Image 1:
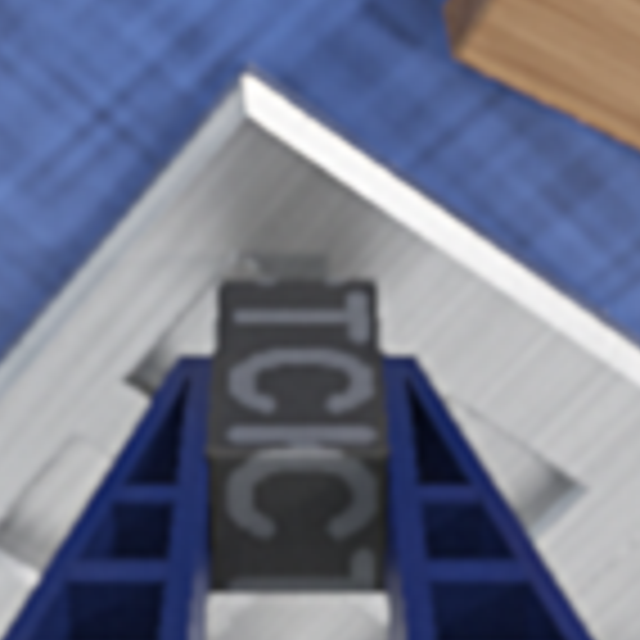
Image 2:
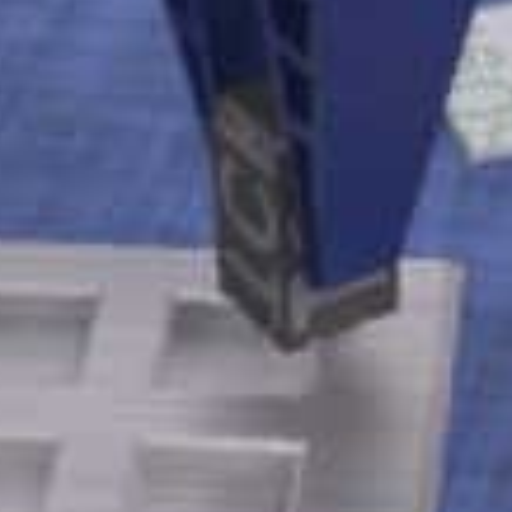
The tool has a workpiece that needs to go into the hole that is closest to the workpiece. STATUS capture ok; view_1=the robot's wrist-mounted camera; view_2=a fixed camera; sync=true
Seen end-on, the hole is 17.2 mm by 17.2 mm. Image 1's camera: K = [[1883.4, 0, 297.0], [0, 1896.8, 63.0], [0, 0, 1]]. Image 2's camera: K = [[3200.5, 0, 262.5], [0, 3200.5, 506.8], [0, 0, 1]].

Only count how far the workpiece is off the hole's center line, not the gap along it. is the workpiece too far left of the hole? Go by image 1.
no

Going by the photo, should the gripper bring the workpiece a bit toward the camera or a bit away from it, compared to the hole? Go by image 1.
A bit away from the camera, 7 mm.
